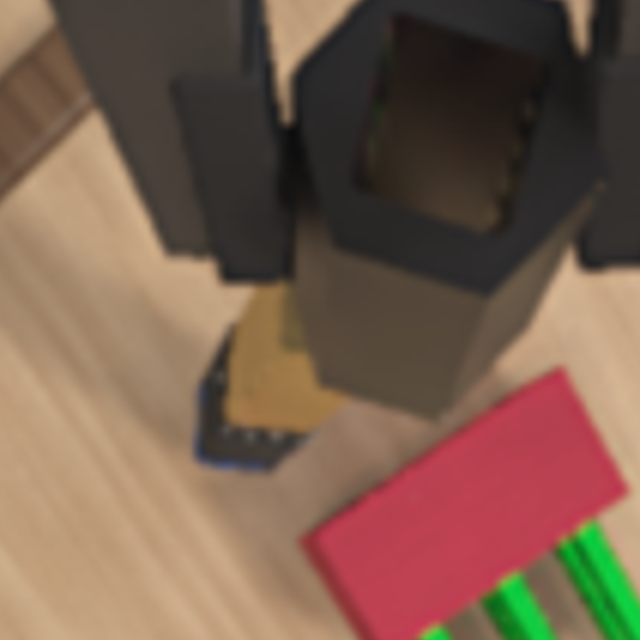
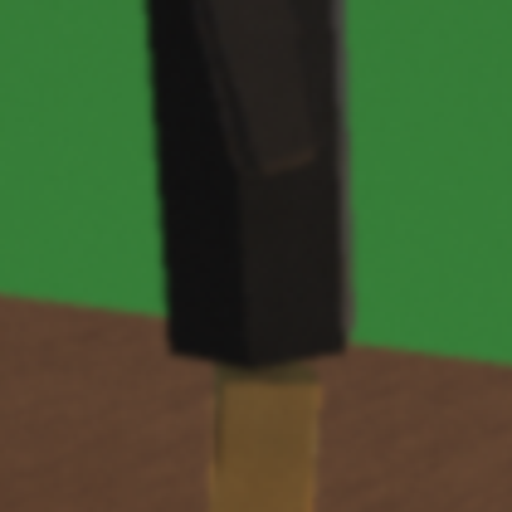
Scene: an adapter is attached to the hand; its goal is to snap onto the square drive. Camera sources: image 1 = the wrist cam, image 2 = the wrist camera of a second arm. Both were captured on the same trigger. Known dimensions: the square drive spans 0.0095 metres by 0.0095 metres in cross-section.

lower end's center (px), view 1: (406, 293)
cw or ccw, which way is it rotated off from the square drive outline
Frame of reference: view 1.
cw
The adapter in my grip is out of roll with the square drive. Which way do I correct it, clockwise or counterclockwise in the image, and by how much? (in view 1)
Counterclockwise, by 10°.
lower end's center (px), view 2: (263, 342)
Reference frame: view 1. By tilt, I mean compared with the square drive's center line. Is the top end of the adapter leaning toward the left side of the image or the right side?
Left side
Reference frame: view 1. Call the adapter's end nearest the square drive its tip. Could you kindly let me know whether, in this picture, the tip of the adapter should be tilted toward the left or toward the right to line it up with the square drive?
The tip should be tilted toward the left.
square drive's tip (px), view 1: (344, 291)
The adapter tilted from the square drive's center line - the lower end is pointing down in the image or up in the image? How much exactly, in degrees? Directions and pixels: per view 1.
6 degrees down
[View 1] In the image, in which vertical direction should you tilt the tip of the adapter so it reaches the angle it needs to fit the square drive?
Up
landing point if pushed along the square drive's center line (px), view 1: (402, 297)
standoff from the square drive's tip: 0.21 cm
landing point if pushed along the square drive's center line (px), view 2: (262, 363)
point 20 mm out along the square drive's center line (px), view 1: (377, 249)
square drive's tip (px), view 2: (266, 373)
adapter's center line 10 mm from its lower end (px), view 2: (258, 238)
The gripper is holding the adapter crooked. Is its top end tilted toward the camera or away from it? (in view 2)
toward
